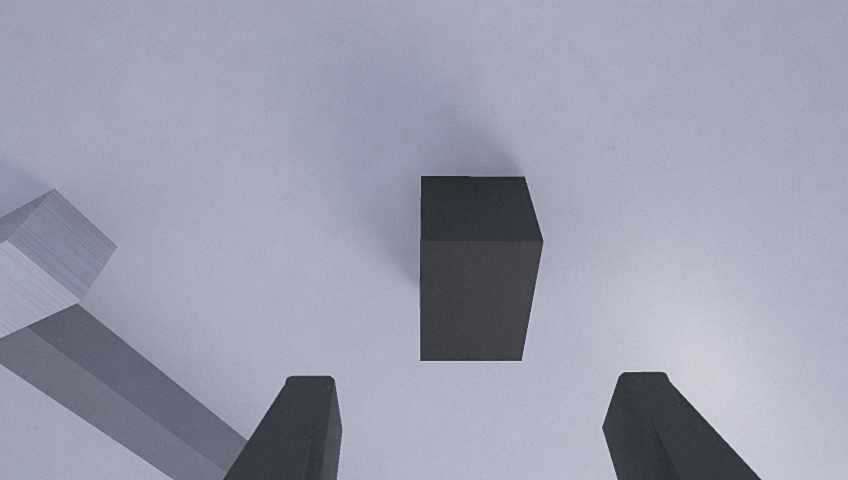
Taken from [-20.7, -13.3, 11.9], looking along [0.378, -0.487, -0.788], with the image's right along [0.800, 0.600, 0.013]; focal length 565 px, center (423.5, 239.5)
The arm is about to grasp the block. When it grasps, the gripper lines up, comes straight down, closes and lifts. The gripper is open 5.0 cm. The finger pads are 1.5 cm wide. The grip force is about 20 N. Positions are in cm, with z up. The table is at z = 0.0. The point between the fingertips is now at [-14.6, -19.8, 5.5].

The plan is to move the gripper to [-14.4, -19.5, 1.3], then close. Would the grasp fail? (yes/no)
no

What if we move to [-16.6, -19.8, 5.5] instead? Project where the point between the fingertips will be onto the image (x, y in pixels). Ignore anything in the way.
[386, 361]

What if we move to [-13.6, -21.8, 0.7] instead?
[443, 306]

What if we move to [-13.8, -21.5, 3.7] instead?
[447, 387]

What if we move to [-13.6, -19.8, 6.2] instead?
[523, 456]

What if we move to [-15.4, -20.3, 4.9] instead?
[422, 374]

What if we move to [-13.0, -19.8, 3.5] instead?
[523, 354]
